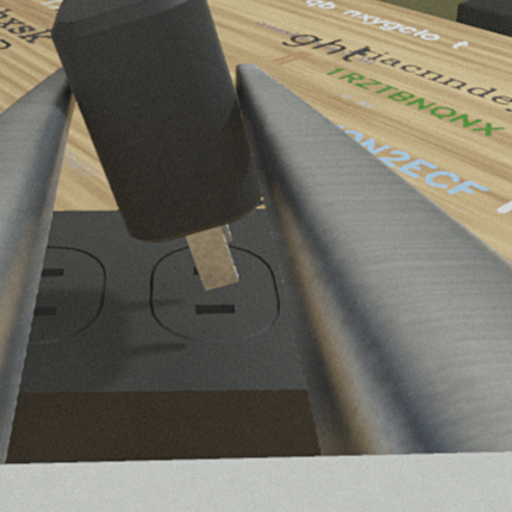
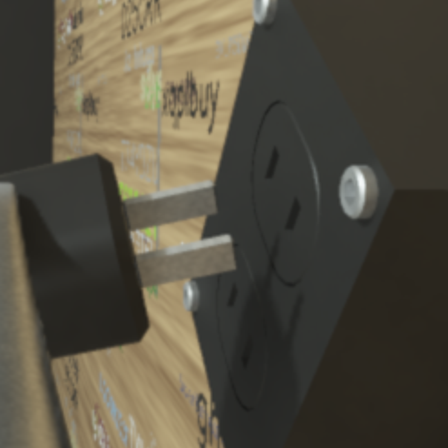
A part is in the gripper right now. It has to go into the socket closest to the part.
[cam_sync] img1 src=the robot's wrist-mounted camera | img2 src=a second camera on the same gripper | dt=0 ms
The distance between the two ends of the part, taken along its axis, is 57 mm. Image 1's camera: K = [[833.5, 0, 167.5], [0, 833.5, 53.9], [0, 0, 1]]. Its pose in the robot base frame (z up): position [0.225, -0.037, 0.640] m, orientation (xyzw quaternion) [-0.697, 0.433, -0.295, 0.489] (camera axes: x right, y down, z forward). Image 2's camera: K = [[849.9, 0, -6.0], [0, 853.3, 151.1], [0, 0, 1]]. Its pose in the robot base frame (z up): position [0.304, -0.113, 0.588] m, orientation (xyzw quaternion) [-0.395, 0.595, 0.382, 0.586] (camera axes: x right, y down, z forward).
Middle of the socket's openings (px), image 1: (213, 289)
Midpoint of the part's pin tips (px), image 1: (219, 264)
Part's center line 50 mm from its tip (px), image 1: (135, 25)
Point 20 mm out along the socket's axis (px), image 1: (214, 202)
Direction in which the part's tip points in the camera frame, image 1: [0.30, 0.89, 0.35]
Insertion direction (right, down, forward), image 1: [0.01, 0.94, 0.35]
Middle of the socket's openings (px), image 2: (281, 191)
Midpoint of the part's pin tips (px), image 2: (225, 222)
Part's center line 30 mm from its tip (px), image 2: (42, 261)
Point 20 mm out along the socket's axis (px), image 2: (163, 191)
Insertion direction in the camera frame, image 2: [1.00, 0.01, 0.02]
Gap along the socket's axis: 11 mm
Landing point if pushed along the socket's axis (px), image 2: (296, 223)
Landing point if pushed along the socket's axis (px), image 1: (219, 314)
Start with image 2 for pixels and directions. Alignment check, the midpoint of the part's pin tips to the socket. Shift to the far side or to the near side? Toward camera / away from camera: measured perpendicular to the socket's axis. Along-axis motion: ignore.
Far side
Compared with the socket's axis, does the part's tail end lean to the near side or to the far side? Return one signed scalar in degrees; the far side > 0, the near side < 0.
+11.2
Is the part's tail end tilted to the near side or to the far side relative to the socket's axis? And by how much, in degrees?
Far side, 11.2°
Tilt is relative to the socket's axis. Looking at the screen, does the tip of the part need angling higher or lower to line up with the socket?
Lower
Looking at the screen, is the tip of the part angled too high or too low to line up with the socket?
Too high
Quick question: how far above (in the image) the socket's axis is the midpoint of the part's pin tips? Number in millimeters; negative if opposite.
-5
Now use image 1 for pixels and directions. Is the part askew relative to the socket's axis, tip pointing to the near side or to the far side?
Far side
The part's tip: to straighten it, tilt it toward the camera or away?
Toward, by 2.0°.
